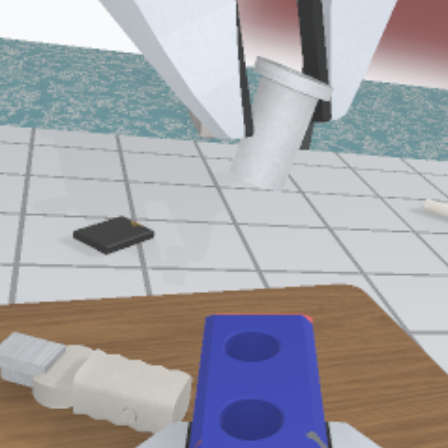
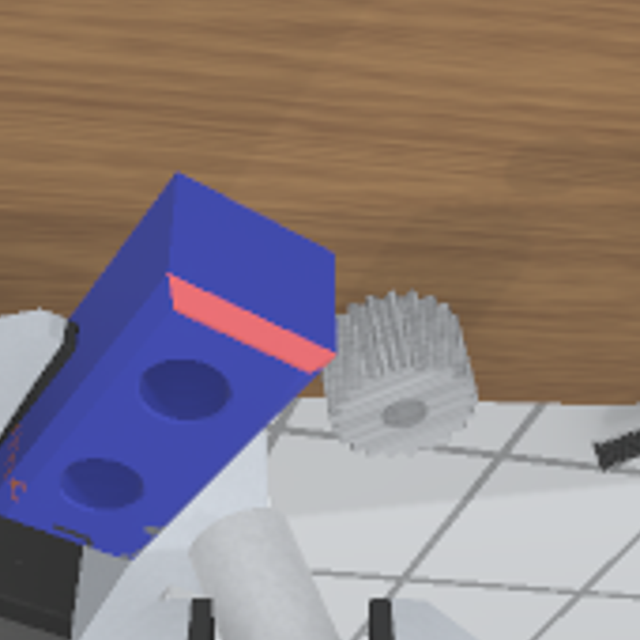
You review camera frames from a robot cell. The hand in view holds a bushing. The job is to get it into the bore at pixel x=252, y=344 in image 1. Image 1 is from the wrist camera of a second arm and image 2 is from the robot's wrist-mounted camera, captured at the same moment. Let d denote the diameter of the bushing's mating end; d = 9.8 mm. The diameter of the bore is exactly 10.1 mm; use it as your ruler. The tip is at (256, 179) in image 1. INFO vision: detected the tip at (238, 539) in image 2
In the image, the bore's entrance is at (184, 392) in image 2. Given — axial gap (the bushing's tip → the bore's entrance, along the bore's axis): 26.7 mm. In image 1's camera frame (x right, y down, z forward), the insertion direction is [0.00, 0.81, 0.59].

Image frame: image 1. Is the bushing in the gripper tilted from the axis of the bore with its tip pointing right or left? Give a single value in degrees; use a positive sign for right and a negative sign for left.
-20.6

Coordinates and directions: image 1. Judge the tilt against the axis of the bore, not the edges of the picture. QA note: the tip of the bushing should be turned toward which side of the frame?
Right
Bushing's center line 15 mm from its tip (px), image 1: (289, 91)
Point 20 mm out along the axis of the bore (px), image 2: (173, 538)
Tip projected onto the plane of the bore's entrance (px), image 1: (257, 312)

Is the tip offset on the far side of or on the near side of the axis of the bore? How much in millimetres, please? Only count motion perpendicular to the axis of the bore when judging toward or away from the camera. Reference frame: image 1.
Far side, 12 mm

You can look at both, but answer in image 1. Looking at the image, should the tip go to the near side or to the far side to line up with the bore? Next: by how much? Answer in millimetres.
Near side, 12 mm
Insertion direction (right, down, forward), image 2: [0.00, -0.79, 0.61]
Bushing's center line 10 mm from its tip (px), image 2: (276, 629)
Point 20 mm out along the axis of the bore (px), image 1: (251, 244)

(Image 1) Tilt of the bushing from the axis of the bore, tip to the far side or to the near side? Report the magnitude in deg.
Near side, 7.5°

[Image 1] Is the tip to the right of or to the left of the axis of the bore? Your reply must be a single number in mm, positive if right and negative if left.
1

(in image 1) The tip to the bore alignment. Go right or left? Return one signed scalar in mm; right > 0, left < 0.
-1
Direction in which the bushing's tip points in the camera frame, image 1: [-0.35, 0.82, 0.45]
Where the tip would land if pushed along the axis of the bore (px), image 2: (245, 334)

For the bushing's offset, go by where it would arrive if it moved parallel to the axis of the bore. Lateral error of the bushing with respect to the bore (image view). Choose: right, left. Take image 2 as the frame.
Right
